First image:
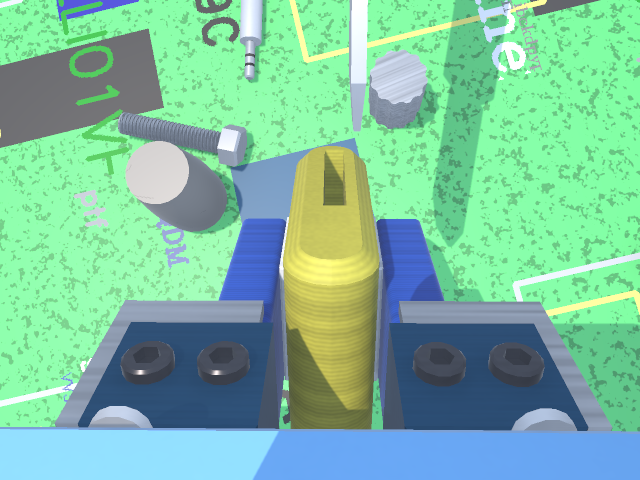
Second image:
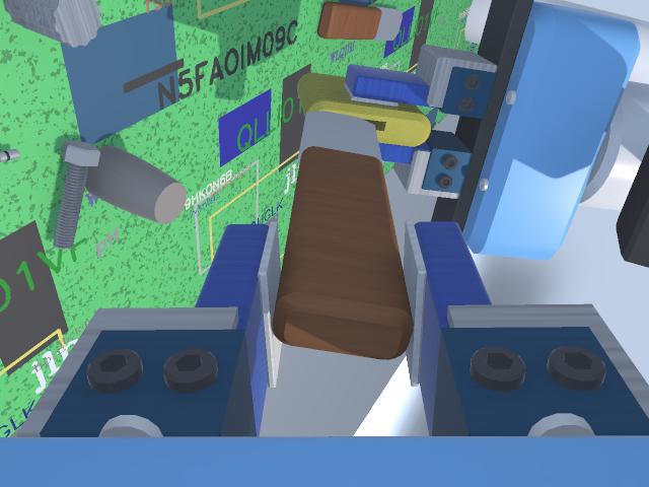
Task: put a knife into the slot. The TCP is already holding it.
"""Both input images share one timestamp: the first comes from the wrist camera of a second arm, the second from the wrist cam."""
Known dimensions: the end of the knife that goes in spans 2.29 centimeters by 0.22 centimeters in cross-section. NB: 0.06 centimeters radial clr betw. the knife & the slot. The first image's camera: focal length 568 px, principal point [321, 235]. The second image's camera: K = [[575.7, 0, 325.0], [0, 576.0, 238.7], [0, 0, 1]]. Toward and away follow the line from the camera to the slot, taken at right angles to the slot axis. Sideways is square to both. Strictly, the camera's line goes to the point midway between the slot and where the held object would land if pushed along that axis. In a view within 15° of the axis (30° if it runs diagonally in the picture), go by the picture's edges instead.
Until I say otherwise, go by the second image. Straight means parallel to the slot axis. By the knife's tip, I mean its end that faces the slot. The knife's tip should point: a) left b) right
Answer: a

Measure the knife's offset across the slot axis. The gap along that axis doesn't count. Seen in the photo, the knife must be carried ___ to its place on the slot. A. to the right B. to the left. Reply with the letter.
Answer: A

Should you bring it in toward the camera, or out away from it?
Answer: Out away from it

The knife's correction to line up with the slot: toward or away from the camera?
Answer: Away

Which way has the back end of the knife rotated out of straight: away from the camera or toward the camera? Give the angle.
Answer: Toward the camera, 5°

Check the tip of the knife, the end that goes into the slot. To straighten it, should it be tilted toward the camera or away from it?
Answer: Toward the camera

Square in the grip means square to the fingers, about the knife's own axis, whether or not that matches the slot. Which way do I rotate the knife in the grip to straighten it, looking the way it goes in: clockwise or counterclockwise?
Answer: counterclockwise
